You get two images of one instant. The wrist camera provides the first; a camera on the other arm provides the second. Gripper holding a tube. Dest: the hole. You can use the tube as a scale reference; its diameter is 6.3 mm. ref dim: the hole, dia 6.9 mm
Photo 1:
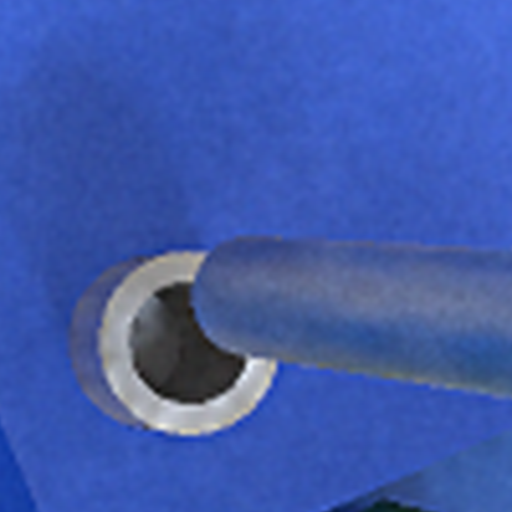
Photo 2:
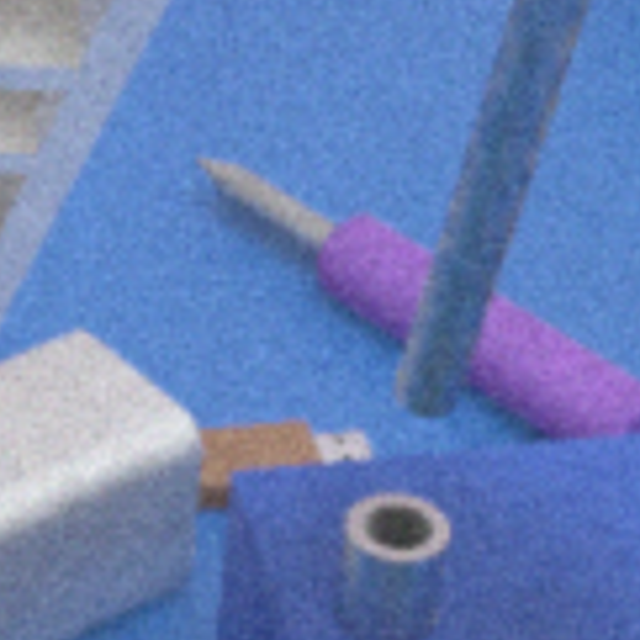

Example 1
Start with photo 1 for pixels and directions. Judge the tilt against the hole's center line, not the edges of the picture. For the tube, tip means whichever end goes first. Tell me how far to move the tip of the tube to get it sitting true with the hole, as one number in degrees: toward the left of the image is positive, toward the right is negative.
-7.4°
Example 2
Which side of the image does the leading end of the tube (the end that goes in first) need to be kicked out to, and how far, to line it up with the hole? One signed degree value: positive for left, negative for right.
-7.4°
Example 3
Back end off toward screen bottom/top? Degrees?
Toward screen bottom, 2.5°
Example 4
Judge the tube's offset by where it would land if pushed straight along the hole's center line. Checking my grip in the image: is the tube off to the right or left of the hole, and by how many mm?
Right, 0.6 mm
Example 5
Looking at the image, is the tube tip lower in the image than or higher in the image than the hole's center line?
Higher
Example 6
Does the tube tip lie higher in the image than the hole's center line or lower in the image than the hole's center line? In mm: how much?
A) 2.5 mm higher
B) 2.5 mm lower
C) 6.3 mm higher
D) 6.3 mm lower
A
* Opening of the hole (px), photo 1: [189, 343]
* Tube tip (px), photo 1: [249, 295]
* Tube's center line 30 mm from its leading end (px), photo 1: [468, 318]
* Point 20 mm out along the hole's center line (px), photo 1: [260, 344]
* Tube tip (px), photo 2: [424, 396]
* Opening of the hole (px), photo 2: [397, 527]
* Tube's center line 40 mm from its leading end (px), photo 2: [537, 44]
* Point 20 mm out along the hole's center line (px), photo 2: [421, 362]
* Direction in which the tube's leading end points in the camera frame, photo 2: [-0.15, 0.66, 0.74]
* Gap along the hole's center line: 14.3 mm
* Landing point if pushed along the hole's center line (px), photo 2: [407, 512]
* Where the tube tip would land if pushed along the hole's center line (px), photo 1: [200, 298]
